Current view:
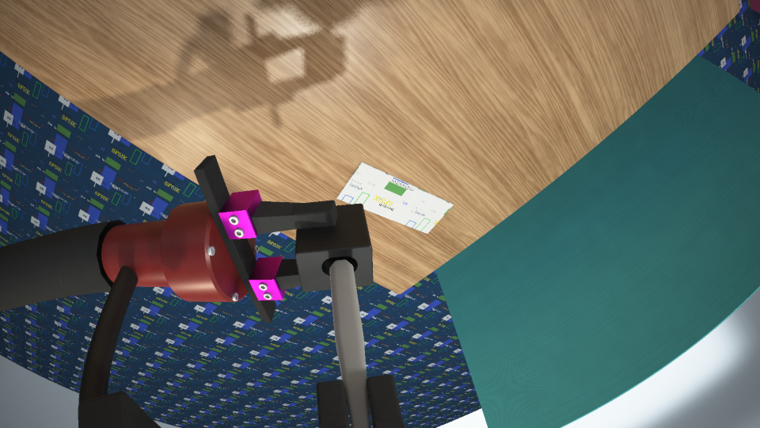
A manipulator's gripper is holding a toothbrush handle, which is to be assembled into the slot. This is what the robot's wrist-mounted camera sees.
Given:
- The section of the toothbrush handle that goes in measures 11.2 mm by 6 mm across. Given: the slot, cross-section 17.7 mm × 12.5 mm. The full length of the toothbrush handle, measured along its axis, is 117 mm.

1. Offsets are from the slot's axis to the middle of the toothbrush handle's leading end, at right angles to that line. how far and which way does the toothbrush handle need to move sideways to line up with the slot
0.7 mm left

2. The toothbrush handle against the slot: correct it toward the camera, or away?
away

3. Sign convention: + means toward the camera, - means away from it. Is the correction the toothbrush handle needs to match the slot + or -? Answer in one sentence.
The correction is -.
